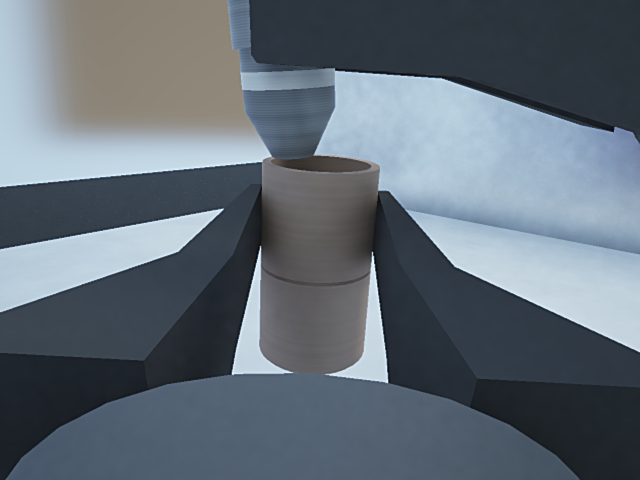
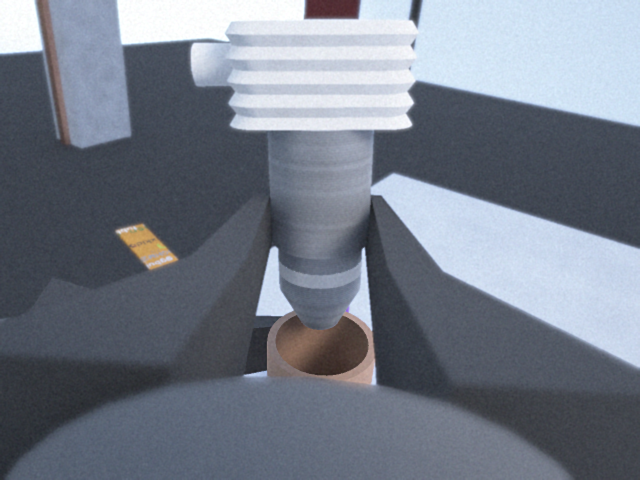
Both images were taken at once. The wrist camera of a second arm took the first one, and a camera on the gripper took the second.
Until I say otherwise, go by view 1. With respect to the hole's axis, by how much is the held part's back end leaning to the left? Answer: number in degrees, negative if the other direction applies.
+5
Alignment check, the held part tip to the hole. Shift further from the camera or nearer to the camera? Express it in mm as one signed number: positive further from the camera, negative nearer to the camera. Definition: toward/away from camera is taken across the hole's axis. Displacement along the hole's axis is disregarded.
-0.1
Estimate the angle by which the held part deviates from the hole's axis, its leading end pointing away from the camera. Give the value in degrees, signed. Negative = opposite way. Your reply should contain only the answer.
+3
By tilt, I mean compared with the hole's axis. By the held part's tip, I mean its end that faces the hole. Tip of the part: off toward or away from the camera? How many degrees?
Away, 3°
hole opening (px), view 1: (321, 163)
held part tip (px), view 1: (293, 155)
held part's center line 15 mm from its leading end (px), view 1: (289, 92)
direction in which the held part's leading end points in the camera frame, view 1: [0.05, 0.94, 0.34]
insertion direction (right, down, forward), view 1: [-0.05, 0.95, 0.29]
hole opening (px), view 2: (322, 340)
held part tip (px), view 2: (319, 318)
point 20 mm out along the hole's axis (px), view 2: (327, 279)
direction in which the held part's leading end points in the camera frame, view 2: [0.00, 0.91, 0.41]
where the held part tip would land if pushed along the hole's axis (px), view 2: (319, 323)
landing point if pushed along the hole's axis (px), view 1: (292, 161)
